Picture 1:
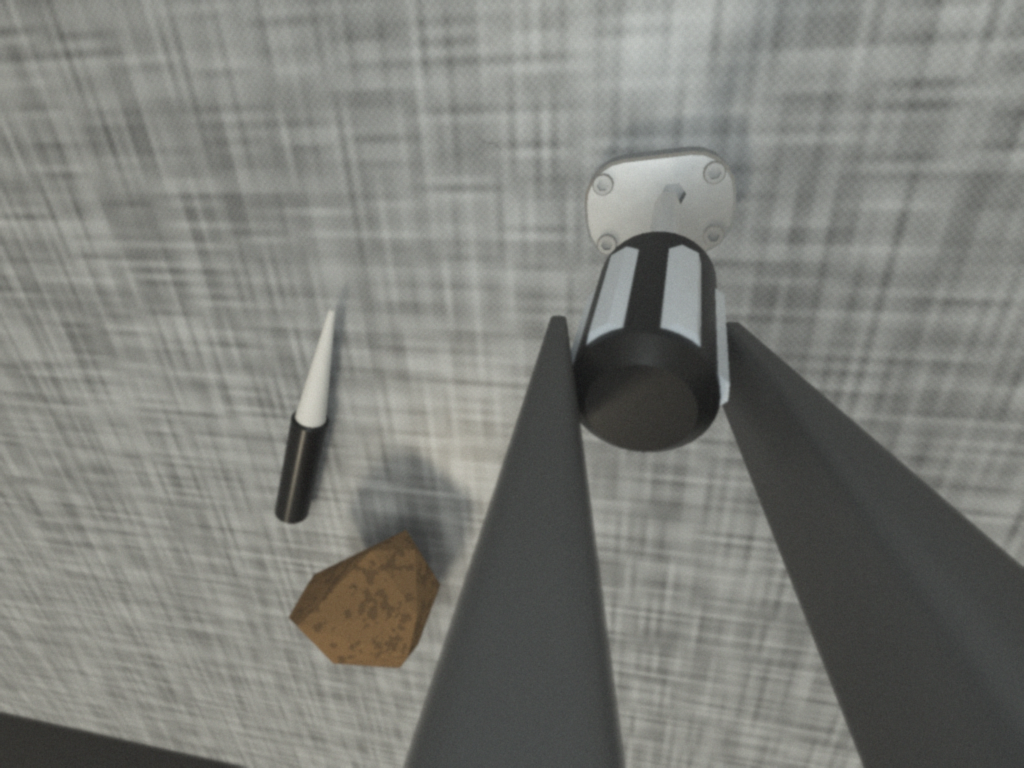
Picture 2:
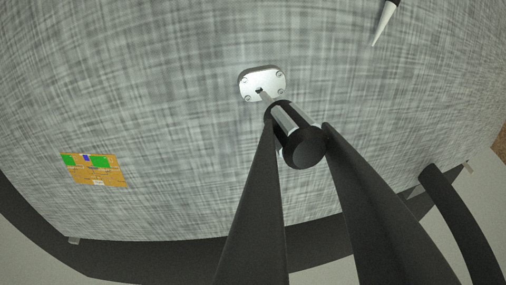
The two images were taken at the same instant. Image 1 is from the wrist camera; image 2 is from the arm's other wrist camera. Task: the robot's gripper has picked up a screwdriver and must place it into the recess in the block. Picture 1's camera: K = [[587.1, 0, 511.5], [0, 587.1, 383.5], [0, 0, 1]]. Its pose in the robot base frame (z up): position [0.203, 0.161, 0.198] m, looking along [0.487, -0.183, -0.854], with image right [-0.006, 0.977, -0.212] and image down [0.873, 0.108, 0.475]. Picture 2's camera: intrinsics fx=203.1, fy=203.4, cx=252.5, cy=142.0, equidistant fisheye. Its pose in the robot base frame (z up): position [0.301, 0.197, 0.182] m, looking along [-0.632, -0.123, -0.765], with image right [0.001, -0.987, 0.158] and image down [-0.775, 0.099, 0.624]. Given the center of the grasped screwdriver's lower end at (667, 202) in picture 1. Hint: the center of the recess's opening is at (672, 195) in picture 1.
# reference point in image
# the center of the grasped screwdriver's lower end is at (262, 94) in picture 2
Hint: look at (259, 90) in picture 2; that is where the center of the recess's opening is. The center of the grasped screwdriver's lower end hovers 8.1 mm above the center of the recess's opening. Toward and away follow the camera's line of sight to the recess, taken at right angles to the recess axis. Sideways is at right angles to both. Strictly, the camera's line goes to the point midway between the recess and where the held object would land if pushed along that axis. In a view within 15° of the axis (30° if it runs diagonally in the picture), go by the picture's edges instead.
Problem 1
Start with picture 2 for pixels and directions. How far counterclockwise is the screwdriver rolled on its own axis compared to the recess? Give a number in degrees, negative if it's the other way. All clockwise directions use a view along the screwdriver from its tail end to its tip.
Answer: -9
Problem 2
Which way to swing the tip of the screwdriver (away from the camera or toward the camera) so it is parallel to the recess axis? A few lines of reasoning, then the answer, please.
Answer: If it were straight, the screwdriver would be seen about 28° from end-on
It's seen about 22° from end-on
Its tail end leans 28 - 22 = 6° toward the camera, so its tip points away from the camera
Answer: Toward
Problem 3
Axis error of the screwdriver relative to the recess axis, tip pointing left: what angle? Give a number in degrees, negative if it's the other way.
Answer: 5
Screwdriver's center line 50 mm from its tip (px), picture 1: (654, 299)
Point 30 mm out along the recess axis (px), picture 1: (675, 223)
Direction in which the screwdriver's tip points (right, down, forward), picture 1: [0.25, -0.59, 0.77]
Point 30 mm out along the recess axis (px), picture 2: (267, 108)
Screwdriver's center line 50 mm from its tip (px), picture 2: (284, 121)
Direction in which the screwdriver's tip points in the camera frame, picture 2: [-0.20, -0.50, 0.84]
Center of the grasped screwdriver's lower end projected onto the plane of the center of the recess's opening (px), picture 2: (260, 90)
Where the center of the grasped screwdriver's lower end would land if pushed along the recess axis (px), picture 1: (667, 196)
